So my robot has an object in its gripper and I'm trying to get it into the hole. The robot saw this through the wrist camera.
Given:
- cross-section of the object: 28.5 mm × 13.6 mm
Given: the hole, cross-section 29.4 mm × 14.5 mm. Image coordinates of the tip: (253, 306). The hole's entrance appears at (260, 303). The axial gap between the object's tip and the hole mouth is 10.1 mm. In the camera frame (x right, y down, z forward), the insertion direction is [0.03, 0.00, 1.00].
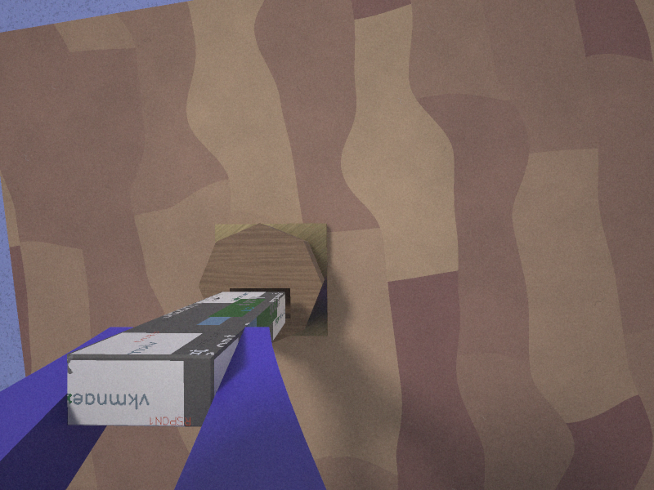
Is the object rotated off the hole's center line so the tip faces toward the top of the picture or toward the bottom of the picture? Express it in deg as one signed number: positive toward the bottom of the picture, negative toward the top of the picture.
0
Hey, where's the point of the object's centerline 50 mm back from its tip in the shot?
(202, 344)
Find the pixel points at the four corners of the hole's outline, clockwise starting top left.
(229, 288), (290, 288), (290, 318), (229, 318)
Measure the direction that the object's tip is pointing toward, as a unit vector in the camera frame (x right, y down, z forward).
[0.03, 0.00, 1.00]
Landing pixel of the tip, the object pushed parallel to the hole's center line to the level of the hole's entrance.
(259, 302)
